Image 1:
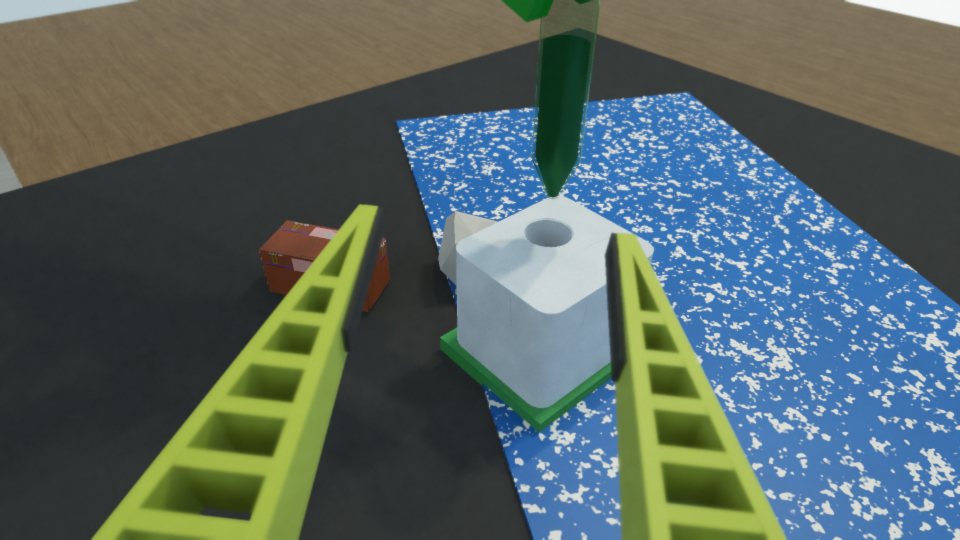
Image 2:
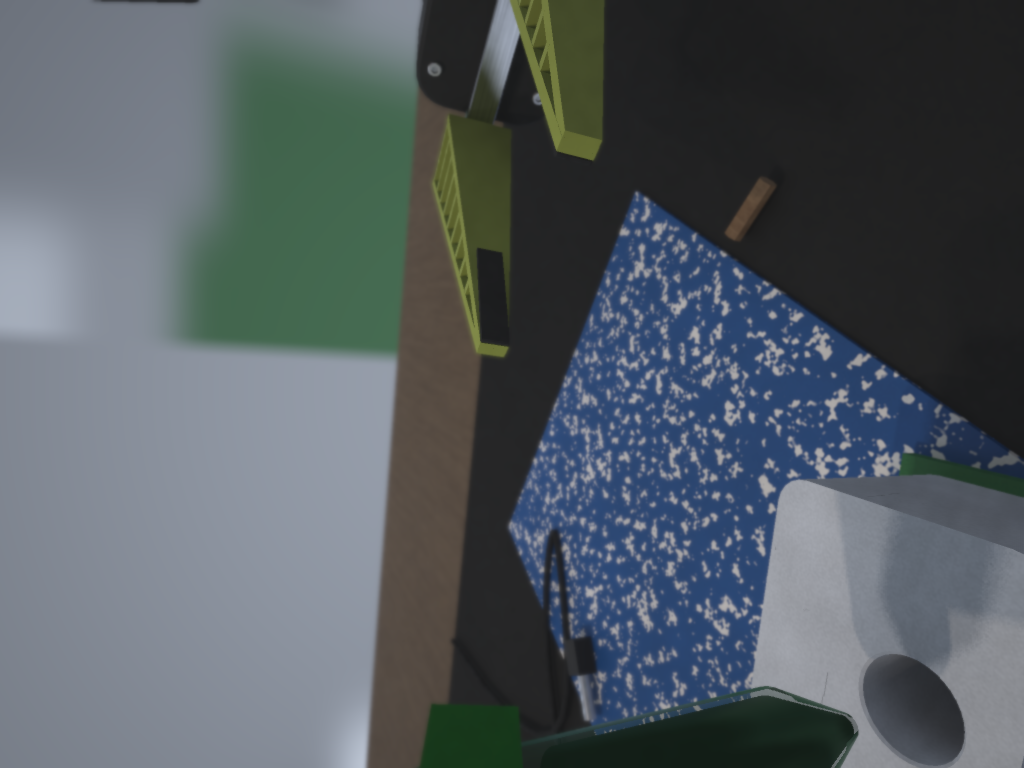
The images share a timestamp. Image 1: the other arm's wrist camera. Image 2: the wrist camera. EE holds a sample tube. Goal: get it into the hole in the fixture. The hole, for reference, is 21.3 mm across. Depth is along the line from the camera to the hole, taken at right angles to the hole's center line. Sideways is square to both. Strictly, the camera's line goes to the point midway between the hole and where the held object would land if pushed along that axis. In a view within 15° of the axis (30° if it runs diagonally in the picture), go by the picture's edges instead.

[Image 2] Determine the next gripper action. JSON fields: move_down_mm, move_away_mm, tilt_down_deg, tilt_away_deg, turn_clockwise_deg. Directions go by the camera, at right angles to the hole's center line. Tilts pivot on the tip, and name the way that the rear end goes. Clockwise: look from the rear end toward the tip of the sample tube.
{"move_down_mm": 0.1, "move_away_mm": -0.4, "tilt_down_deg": 0, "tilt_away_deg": 0, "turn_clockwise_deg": 0}
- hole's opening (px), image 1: (548, 232)
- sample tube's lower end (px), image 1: (552, 196)
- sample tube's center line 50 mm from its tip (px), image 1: (563, 82)
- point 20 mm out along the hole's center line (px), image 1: (551, 193)
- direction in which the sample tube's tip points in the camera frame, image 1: [-0.01, 0.78, 0.62]
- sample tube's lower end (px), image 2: (846, 725)
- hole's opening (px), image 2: (908, 708)
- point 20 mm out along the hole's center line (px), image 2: (844, 727)
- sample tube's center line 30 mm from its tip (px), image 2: (733, 759)
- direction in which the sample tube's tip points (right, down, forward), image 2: [0.91, 0.04, 0.42]
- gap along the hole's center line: 18.7 mm
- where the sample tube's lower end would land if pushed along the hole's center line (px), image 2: (906, 708)
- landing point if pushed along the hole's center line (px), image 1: (549, 232)
